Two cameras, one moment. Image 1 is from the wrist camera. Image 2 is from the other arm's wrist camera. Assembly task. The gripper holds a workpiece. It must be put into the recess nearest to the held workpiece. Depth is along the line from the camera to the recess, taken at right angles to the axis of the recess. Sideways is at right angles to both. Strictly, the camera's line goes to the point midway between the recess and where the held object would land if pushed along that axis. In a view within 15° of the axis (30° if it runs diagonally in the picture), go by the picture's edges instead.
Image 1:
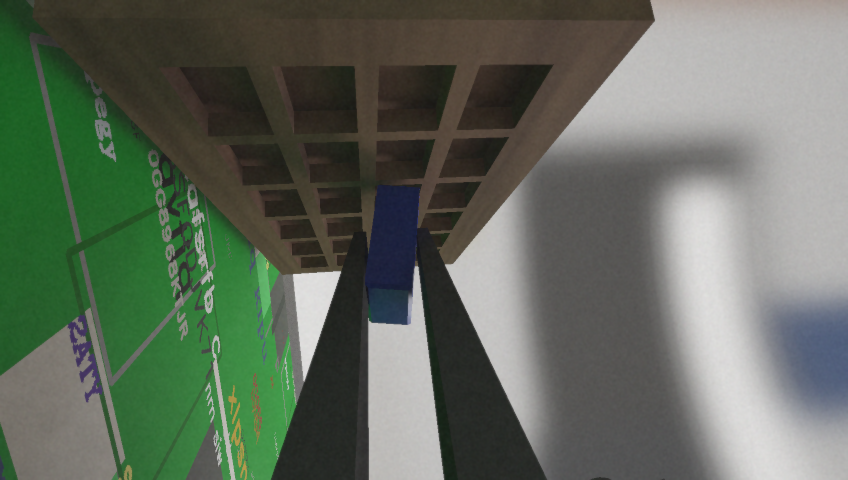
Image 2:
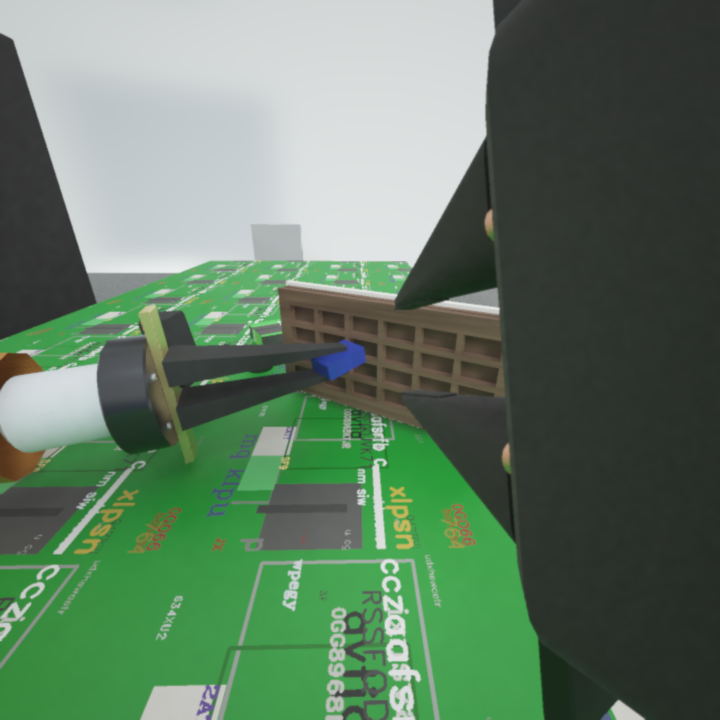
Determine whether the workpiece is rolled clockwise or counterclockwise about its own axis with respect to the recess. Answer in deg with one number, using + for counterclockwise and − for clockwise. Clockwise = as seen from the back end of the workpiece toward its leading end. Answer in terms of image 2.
3
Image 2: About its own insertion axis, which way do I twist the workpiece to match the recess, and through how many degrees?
Clockwise, through 3 degrees.
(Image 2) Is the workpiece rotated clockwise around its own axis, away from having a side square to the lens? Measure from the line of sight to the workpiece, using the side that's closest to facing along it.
yes
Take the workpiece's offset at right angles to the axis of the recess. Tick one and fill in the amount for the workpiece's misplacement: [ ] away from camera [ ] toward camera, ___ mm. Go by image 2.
Away from camera, 3 mm
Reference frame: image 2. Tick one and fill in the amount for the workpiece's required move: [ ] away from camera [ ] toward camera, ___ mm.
Toward camera, 3 mm
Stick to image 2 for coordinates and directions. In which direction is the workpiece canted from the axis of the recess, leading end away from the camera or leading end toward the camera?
toward
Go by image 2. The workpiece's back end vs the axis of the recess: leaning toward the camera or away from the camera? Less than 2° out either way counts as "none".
away
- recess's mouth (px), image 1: (396, 198)
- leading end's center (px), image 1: (399, 208)
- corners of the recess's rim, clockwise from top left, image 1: (375, 185), (422, 183), (414, 210), (374, 212)
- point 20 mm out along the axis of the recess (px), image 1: (401, 258)
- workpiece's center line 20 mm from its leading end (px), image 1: (393, 261)
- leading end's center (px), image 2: (355, 349)
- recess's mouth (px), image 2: (363, 349)
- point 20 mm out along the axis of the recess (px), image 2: (349, 357)
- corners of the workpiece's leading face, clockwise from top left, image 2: (346, 340), (363, 347), (365, 359), (348, 352)
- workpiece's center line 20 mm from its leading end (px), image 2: (335, 360)
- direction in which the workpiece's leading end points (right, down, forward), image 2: [0.74, -0.42, 0.53]
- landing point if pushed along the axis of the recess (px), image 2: (358, 347)
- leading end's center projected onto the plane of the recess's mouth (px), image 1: (398, 194)
